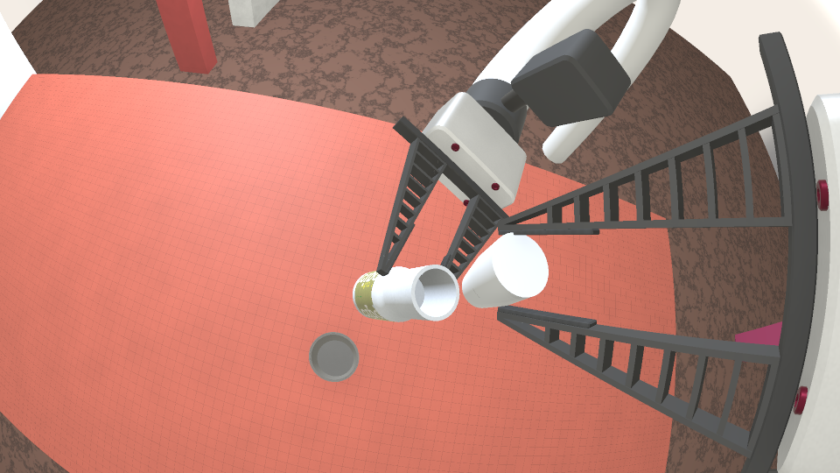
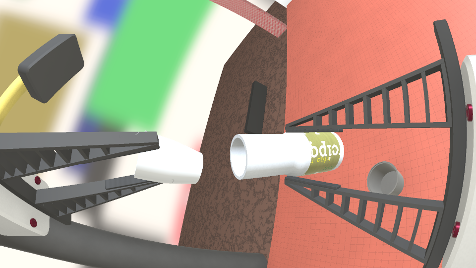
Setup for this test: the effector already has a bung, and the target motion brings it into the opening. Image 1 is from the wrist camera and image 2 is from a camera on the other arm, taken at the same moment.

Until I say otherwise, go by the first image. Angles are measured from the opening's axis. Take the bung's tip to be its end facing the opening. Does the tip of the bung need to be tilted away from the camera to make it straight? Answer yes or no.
no
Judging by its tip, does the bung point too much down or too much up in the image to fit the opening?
down
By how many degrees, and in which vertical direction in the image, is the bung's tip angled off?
13° down
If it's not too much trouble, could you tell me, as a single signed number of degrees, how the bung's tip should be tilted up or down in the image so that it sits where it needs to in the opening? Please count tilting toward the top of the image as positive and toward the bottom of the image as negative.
+13°
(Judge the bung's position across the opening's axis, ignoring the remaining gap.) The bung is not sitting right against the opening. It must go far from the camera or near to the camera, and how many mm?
Near to the camera, by 5 mm.
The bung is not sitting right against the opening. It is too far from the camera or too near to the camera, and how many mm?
Too far from the camera, by 5 mm.
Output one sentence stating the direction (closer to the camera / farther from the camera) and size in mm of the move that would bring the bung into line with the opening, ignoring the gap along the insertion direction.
Move it 5 mm closer to the camera.
